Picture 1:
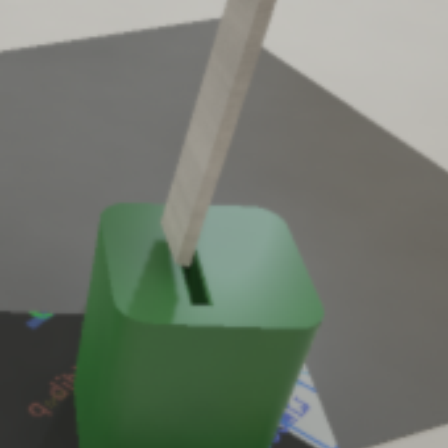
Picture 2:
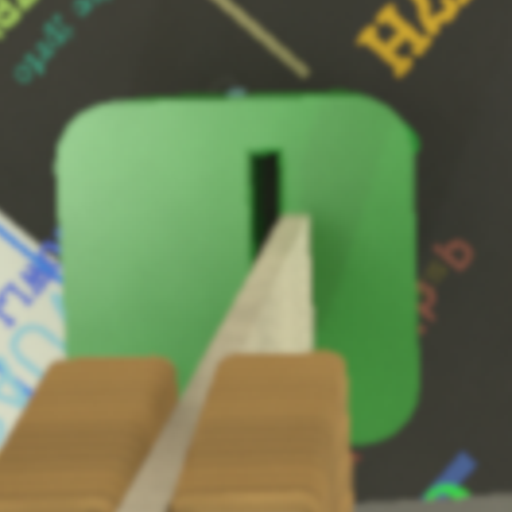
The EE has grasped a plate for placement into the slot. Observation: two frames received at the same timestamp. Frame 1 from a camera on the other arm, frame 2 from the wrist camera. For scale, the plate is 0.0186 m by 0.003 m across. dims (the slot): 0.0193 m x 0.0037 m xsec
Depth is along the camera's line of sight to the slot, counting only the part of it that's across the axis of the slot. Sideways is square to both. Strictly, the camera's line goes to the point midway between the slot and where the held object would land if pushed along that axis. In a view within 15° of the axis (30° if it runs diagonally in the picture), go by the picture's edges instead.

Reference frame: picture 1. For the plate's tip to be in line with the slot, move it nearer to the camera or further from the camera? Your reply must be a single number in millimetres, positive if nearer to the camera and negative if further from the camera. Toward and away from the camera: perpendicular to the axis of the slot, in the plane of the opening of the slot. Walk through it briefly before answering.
Tip at (174, 243), slot at (193, 275)
Gap along the axis ≈ 3.2 mm
Pushed straight in, it lands at (171, 255)
Its miss has a component of 15.5 px further from the camera
Scale that way ≈ 2.66 px/mm
Offset = 15.5 / 2.66 = 5.8 mm
Answer: 5.8
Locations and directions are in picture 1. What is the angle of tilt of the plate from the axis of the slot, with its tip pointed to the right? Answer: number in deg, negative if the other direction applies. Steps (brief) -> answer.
Tip at (174, 243)
50 mm back along its center line: (244, 18)
If it were straight, that would be at (225, 27)
The difference has a component of 16.9 px to the right
At about 5.53 px/mm, that's 16.9 / 5.53 = 3.1 mm
Its tail end leans asin(3.1 / 50) = 4° that way, so its tip points to the left
Answer: -4
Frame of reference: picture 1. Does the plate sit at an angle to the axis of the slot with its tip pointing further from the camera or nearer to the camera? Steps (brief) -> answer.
Tip at (174, 243)
50 mm back along its center line: (244, 18)
If it were straight, that would be at (225, 27)
The difference has a component of 14.6 px further from the camera
At about 2.09 px/mm, that's 14.6 / 2.09 = 7.0 mm
Its tail end leans asin(7.0 / 50) = 8° that way, so its tip points nearer to the camera
Answer: nearer
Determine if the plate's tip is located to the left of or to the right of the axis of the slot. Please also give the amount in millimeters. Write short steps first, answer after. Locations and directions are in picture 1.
Tip at (174, 243), slot at (193, 275)
Gap along the axis ≈ 3.2 mm
Pushed straight in, it lands at (171, 255)
Its miss has a component of 26.3 px to the left
Scale that way ≈ 4.65 px/mm
Offset = 26.3 / 4.65 = 5.7 mm
Answer: 5.7 mm left
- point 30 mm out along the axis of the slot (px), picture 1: (224, 157)
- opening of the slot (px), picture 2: (267, 229)
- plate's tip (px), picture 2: (298, 288)
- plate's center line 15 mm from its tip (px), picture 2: (284, 321)
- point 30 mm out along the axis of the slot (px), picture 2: (259, 257)
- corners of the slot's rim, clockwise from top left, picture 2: (249, 153), (279, 152), (284, 304), (255, 305)
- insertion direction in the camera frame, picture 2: [-0.14, -0.06, 0.99]
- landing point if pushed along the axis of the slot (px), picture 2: (298, 284)
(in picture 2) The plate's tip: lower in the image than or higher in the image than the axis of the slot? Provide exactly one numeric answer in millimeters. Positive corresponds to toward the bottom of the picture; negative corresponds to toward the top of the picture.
7.2
